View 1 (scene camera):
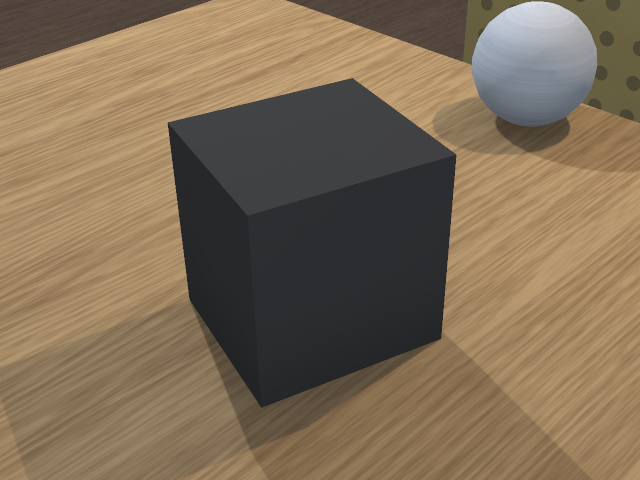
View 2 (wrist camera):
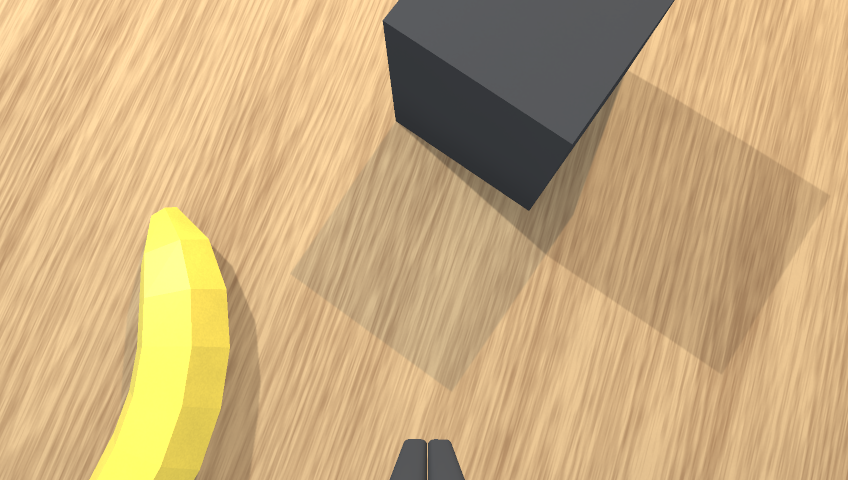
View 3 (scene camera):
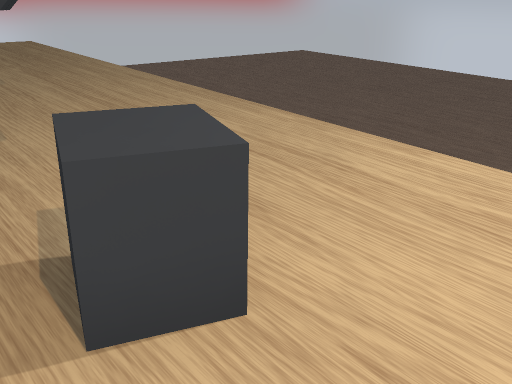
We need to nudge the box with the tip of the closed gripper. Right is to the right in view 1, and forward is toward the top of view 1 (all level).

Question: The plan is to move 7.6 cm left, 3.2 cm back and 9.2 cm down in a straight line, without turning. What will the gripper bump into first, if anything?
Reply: Nothing
